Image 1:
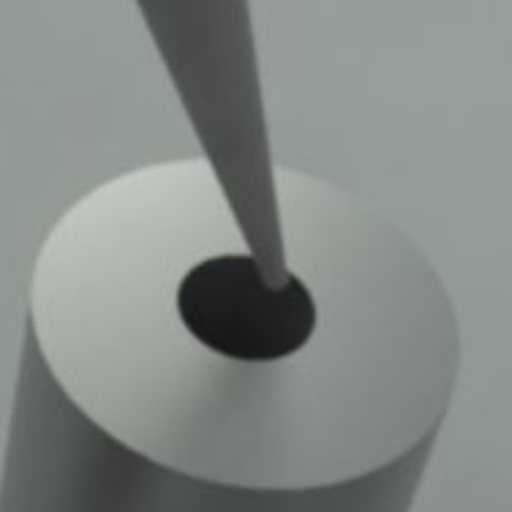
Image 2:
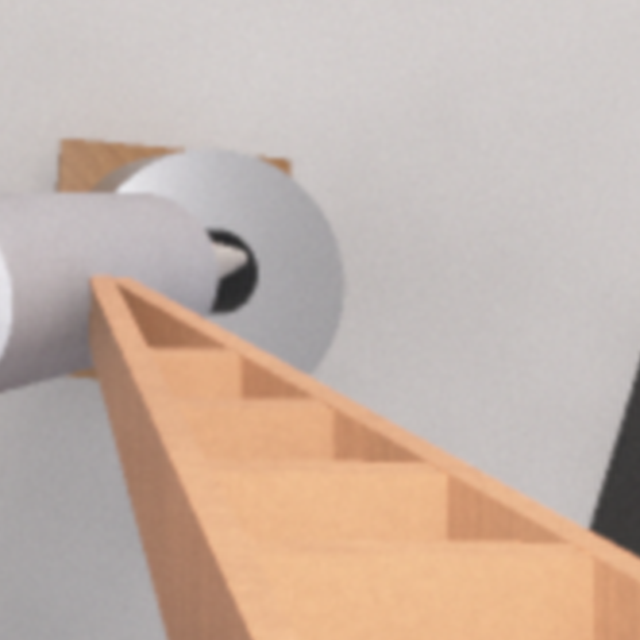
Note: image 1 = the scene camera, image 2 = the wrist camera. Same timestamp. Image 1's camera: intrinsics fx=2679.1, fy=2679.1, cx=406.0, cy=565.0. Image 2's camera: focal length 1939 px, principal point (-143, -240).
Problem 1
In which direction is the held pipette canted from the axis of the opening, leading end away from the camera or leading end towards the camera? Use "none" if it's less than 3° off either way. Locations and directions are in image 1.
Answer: away
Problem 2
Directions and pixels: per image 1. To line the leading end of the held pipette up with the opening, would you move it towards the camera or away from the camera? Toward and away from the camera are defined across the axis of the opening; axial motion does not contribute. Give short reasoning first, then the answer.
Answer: Leading end at (276, 280), opening at (246, 307)
Gap along the axis ≈ 0.5 mm
Pushed straight in, it lands at (275, 284)
Its miss has a component of 29.0 px away from the camera
Scale that way ≈ 8.71 px/mm
Offset = 29.0 / 8.71 = 3.3 mm
So: towards
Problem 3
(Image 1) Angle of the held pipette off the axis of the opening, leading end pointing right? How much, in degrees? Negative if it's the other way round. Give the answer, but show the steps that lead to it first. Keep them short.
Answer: Leading end at (276, 280)
30 mm back along its center line: (208, 49)
If it were straight, that would be at (346, 15)
The difference has a component of 124.6 px left
At about 13.36 px/mm, that's 124.6 / 13.36 = 9.3 mm
Its tail end leans asin(9.3 / 30) = 18° that way, so its leading end points right
So: 18
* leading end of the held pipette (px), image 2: (239, 257)
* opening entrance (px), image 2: (216, 271)
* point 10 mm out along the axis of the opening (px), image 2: (226, 274)
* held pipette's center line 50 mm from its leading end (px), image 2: (146, 269)
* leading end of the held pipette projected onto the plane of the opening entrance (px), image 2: (238, 257)
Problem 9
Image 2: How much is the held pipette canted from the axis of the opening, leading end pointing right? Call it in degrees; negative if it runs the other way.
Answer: 21
